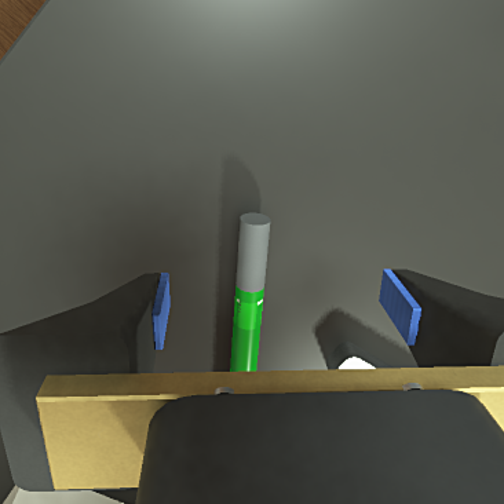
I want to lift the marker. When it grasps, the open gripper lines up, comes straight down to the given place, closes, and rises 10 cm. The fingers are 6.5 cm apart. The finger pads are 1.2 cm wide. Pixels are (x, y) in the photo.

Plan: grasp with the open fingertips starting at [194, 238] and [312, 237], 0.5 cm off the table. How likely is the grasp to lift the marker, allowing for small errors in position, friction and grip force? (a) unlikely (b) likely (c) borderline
b
